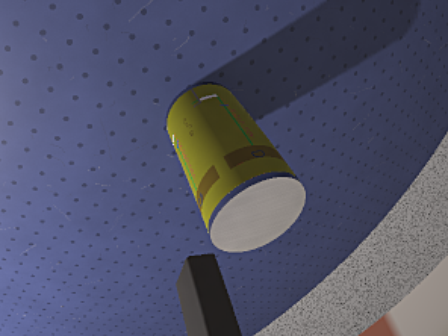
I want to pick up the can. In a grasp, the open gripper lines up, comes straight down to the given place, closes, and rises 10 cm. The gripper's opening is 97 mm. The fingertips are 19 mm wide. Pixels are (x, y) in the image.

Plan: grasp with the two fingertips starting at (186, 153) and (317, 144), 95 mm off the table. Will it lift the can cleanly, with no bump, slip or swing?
No
